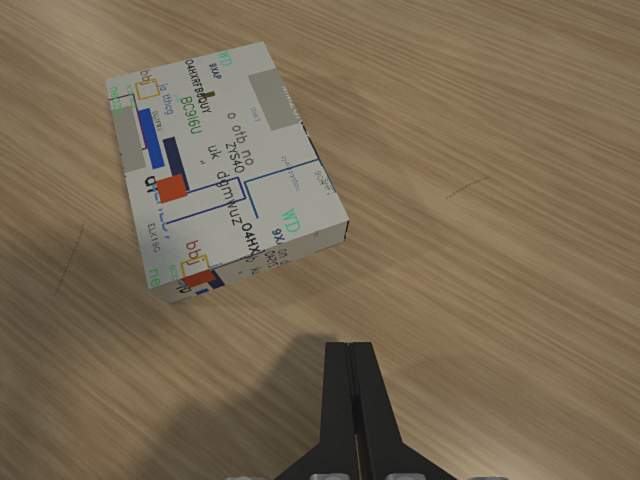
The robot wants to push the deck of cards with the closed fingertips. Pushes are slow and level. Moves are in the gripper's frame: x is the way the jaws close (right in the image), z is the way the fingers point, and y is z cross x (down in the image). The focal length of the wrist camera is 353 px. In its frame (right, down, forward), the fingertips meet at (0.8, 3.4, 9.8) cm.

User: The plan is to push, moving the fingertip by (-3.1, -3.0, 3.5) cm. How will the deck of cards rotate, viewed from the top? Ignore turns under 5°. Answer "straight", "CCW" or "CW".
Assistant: straight

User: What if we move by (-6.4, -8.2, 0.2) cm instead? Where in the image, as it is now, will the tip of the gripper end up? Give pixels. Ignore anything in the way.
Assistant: (17, 7)

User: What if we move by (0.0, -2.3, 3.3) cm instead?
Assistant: (342, 236)

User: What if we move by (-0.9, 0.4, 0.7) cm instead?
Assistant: (315, 354)
